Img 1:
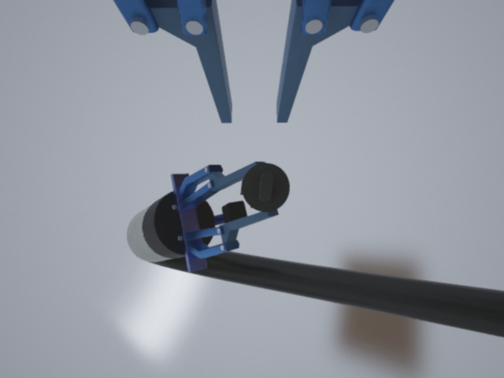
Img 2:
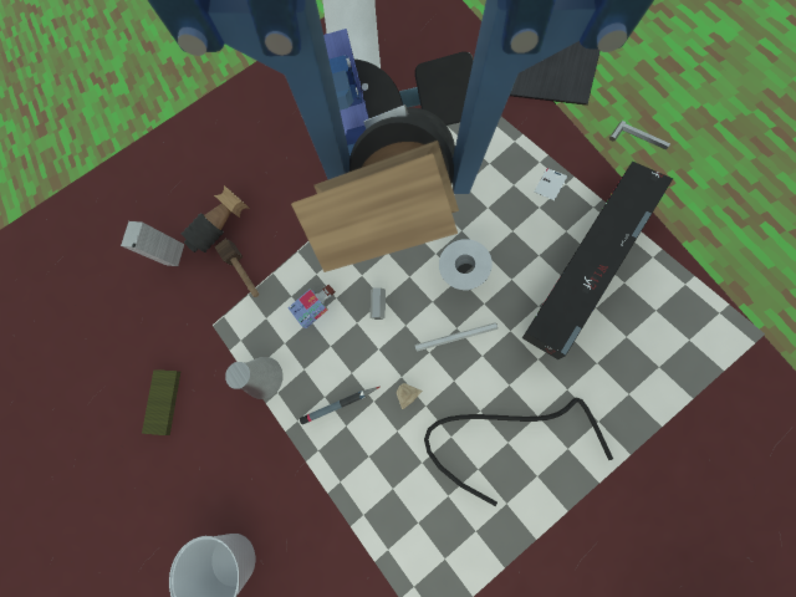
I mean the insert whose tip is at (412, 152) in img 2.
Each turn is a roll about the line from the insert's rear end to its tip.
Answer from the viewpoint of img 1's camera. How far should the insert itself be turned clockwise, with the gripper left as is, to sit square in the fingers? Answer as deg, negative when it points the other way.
-20
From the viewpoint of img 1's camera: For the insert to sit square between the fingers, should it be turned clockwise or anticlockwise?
anticlockwise
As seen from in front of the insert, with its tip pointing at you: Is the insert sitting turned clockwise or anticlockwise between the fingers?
clockwise
